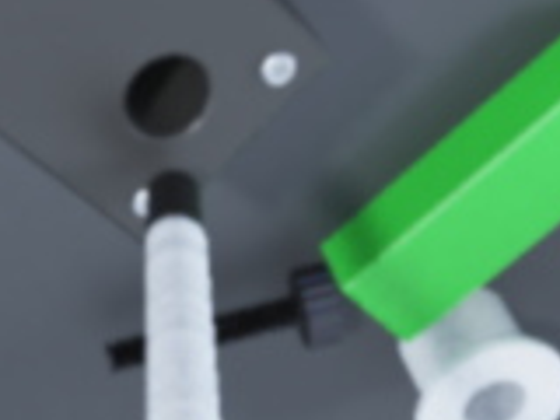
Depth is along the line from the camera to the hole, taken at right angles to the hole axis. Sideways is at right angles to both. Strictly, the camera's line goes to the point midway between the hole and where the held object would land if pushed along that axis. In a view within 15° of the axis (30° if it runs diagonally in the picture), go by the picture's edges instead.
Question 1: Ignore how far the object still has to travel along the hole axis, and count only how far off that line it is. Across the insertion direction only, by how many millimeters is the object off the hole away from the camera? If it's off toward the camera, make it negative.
+9.3 mm
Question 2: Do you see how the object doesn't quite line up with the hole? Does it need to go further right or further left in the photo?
It needs to go further right.
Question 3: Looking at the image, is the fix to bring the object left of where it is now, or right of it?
The fix is to bring it right.
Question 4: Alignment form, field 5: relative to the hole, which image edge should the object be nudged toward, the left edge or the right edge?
Right edge
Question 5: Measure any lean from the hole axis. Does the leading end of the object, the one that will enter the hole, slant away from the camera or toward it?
away
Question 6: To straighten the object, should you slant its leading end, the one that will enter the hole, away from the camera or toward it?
toward
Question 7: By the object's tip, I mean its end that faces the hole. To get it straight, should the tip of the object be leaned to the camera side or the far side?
Lean it 12° to the camera side.
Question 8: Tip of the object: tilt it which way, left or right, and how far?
11° to the left
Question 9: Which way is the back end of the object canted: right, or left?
It's canted left.
